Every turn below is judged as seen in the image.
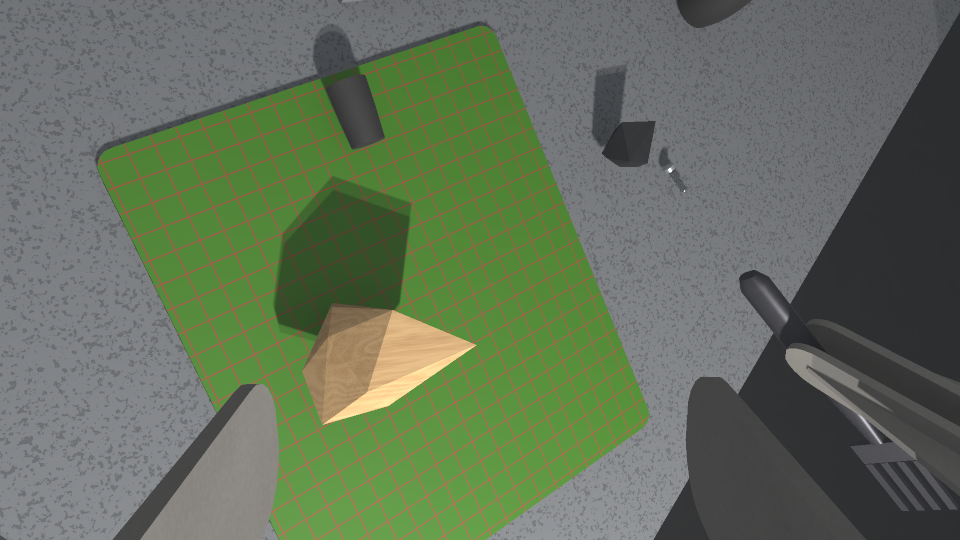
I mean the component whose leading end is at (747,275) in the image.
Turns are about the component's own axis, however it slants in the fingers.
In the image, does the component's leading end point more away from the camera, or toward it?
toward

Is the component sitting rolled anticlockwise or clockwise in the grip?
anticlockwise
